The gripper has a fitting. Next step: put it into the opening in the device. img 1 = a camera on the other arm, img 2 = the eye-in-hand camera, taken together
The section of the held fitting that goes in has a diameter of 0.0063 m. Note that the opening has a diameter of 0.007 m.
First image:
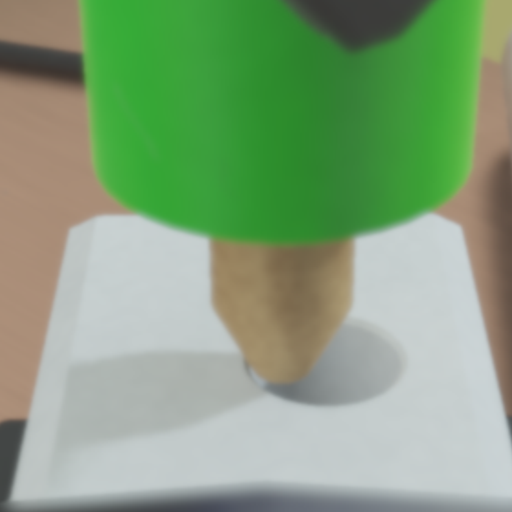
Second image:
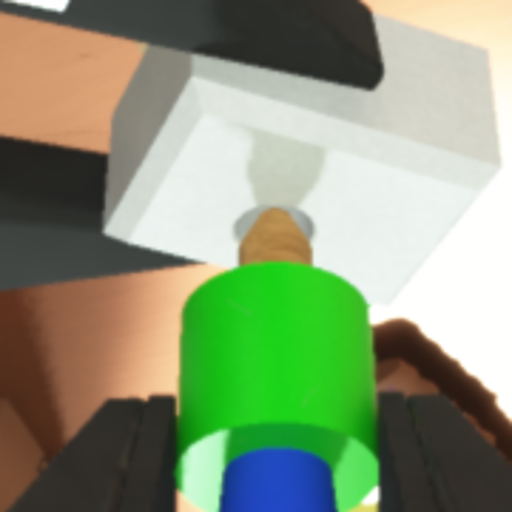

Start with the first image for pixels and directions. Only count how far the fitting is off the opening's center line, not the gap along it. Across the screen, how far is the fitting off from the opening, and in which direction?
2.0 mm to the left

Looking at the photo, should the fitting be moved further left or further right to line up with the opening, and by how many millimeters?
Further right, 2.0 mm

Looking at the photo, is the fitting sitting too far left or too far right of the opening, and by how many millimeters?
Too far left, 2.0 mm

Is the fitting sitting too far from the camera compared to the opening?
No

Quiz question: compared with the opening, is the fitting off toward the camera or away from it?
Toward it
